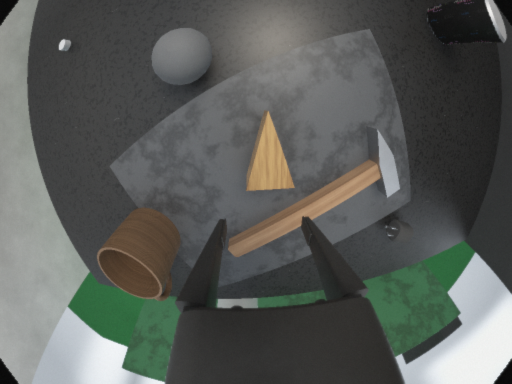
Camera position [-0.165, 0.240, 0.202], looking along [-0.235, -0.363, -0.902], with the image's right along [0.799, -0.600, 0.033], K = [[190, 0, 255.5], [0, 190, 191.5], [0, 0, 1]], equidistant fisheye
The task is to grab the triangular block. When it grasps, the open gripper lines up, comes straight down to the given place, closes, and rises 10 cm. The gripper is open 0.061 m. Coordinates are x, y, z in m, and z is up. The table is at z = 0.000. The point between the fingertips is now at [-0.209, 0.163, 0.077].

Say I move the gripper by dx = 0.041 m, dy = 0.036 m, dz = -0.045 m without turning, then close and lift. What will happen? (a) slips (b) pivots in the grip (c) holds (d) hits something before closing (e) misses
c

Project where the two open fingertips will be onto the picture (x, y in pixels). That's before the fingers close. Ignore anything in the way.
[240, 145] and [306, 145]

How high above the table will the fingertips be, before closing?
0.032 m
